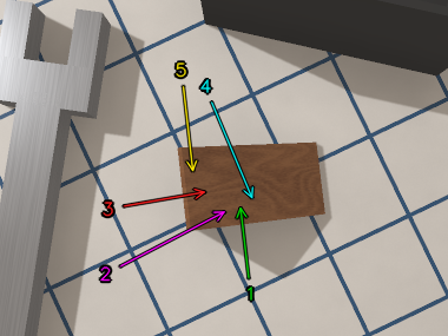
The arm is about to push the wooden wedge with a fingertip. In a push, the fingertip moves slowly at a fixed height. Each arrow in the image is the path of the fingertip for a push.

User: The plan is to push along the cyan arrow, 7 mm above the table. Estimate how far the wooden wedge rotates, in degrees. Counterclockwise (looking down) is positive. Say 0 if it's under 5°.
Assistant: -36
